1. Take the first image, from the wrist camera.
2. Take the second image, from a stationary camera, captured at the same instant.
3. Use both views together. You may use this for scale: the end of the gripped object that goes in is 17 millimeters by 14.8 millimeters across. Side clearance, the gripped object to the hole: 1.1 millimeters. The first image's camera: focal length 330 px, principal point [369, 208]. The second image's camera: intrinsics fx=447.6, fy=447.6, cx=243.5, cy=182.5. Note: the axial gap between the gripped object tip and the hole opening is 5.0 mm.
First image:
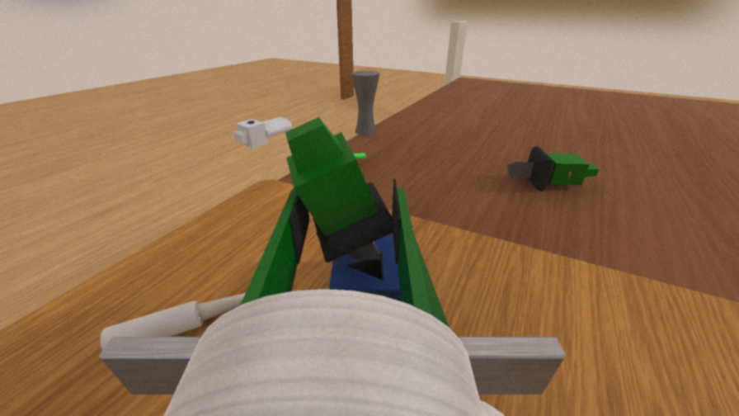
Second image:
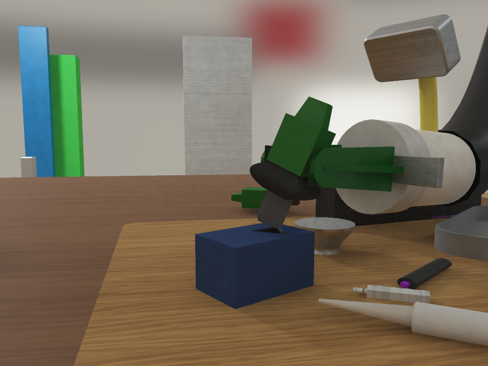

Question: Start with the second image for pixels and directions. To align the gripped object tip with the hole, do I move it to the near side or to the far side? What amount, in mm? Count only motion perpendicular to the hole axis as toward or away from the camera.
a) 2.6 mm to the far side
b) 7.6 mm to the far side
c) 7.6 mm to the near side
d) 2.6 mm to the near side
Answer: a
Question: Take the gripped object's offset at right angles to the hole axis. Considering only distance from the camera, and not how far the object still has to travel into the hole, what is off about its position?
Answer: It is too close to the camera
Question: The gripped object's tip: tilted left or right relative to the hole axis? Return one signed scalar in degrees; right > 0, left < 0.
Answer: -22.4
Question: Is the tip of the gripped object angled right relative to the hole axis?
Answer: No
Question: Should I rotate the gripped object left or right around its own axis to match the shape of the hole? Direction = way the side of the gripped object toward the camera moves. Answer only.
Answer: Left
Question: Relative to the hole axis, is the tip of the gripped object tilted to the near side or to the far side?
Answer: Far side
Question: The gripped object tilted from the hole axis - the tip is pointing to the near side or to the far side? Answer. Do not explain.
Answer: Far side
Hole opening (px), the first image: [370, 265]
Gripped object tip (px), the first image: [369, 253]
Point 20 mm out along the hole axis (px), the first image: [370, 235]
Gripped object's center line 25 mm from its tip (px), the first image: [354, 225]
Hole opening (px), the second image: [271, 230]
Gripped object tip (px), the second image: [267, 223]
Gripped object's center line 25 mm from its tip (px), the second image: [283, 187]
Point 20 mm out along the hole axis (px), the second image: [271, 199]
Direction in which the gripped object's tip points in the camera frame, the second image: [-0.38, 0.91, 0.19]
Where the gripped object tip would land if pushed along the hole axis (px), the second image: [267, 231]
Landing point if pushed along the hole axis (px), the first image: [369, 260]
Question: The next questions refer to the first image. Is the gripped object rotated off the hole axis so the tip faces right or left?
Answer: Right
